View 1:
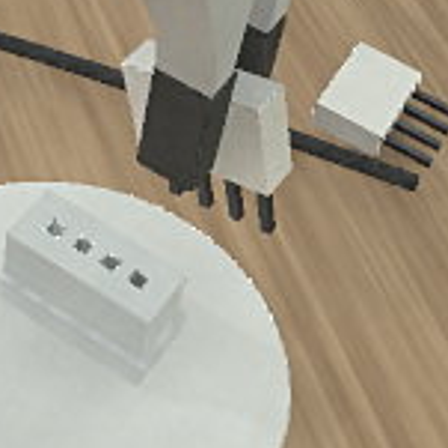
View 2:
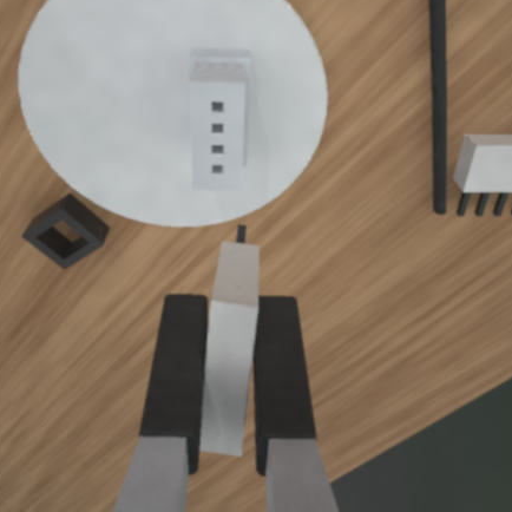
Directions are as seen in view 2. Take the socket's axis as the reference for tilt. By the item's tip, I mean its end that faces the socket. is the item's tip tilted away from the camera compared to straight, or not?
yes

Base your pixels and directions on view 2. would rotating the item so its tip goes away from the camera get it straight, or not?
no

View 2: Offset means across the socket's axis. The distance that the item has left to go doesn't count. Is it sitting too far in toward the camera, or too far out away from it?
Too far out away from it

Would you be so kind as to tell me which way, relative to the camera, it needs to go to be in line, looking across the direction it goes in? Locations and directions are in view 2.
Toward the camera

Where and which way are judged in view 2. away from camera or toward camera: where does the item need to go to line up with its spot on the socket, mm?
toward camera, 24 mm

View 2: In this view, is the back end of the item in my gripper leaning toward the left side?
Yes

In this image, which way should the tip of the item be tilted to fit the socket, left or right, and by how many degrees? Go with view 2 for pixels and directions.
Left, 4 degrees

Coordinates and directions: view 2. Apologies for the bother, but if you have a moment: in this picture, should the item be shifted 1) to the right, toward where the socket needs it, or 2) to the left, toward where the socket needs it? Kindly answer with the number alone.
2

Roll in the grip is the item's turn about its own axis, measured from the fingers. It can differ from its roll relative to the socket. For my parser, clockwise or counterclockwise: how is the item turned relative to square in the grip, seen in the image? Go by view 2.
clockwise

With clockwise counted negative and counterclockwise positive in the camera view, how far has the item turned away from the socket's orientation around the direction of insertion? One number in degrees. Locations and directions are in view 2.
-4°

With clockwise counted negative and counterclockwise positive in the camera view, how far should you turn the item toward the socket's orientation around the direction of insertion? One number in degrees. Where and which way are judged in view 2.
+4°

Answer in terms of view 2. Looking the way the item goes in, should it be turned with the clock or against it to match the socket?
Against it
